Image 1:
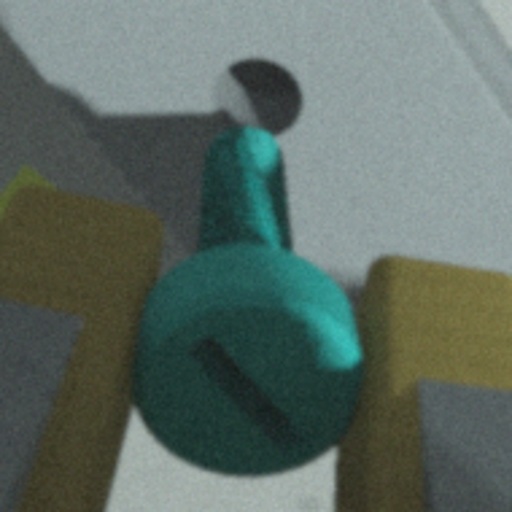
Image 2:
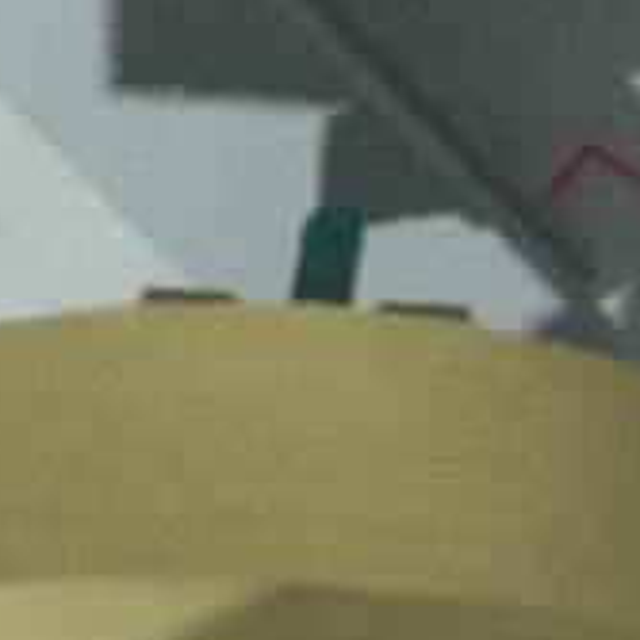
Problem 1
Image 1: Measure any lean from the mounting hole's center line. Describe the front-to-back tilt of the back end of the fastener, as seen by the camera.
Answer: Leaning toward the camera
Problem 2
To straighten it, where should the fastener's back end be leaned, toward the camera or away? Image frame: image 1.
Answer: It should be leaned away from the camera.
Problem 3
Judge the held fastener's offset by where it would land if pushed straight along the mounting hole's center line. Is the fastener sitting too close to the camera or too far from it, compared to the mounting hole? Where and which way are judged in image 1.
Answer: Too far
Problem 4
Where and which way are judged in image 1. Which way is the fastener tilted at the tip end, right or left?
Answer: Left
